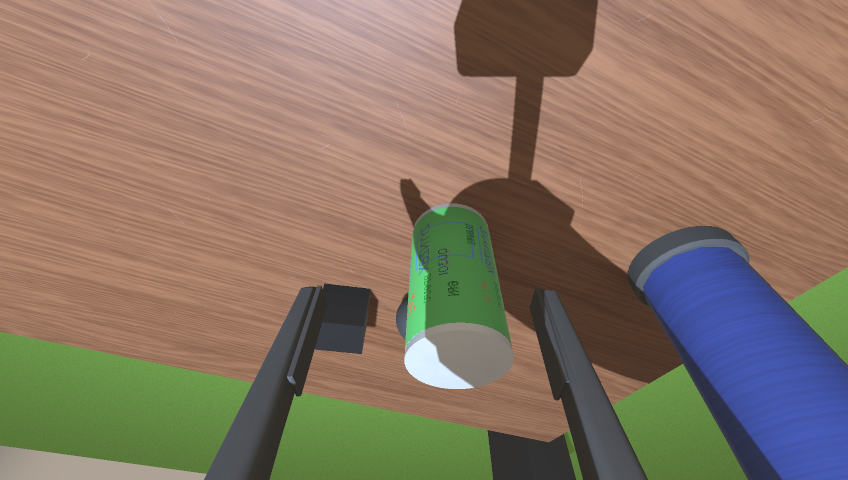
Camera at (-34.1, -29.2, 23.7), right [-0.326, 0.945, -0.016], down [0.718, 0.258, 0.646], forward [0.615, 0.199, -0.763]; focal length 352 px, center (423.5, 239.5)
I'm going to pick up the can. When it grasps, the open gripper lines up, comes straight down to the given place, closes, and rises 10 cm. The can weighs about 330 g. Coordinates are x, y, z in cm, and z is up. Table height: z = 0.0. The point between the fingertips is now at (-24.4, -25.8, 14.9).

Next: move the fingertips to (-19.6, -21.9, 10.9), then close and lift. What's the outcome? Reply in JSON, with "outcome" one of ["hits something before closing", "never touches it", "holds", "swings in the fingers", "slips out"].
{"outcome": "slips out"}

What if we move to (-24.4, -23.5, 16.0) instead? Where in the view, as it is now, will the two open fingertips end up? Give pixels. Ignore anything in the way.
(382, 332) and (595, 335)

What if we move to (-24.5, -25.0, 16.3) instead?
(338, 329) and (562, 332)
